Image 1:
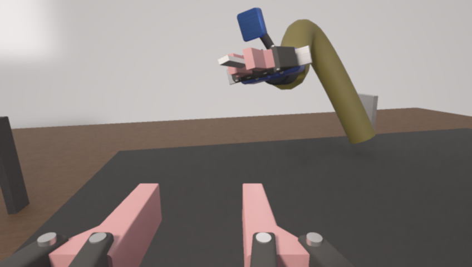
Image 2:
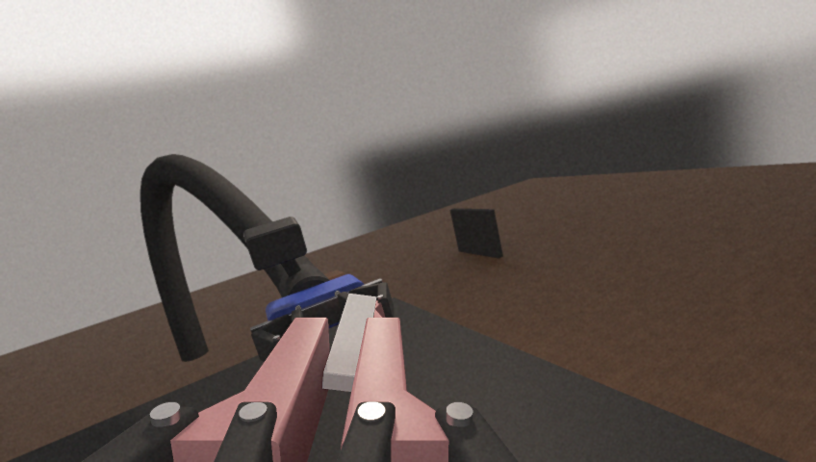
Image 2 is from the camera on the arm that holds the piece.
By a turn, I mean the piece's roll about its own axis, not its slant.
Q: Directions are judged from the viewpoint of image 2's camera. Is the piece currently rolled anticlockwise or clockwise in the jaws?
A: Clockwise
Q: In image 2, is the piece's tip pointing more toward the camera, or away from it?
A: Away
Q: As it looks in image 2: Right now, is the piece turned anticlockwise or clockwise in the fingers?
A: Clockwise
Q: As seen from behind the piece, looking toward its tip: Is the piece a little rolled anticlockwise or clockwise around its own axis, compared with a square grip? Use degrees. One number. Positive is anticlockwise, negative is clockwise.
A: -8
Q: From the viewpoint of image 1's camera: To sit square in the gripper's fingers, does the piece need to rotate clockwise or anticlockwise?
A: Clockwise
